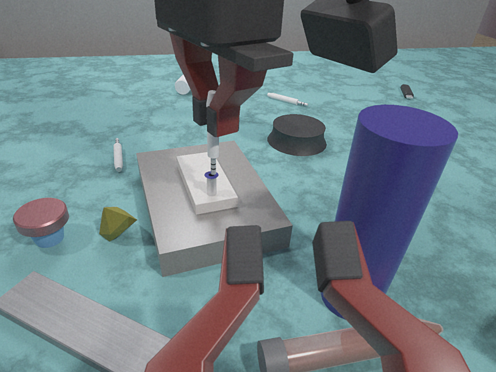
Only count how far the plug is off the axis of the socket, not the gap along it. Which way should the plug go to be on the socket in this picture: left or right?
left
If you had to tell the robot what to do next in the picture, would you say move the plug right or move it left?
I'd say move it left.
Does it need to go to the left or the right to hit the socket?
left
